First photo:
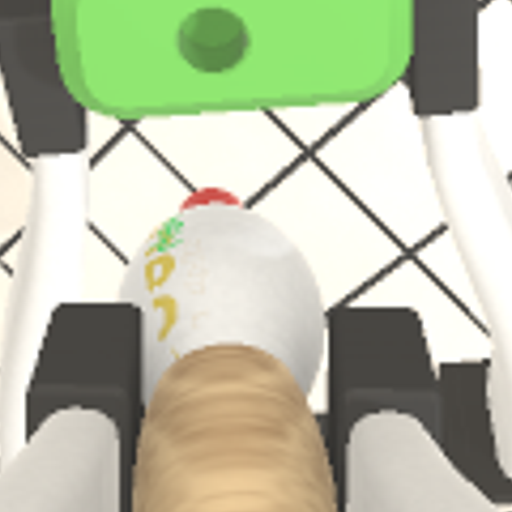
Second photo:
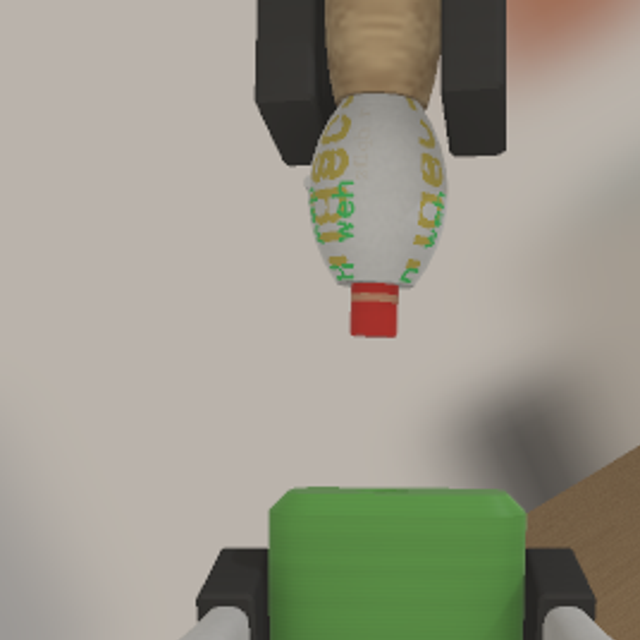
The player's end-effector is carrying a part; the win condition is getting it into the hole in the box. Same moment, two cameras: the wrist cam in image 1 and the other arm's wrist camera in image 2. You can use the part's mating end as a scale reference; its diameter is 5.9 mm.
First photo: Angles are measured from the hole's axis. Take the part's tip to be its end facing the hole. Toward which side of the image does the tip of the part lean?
Left
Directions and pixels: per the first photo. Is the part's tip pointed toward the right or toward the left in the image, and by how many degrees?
Toward the left, 2°
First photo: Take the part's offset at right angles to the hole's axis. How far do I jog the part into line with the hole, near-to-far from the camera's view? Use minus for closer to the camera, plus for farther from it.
-7 mm
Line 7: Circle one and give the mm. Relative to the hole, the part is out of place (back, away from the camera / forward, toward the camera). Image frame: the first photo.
Back, away from the camera, 7 mm
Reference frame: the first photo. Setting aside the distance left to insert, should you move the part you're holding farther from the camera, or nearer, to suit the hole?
Nearer
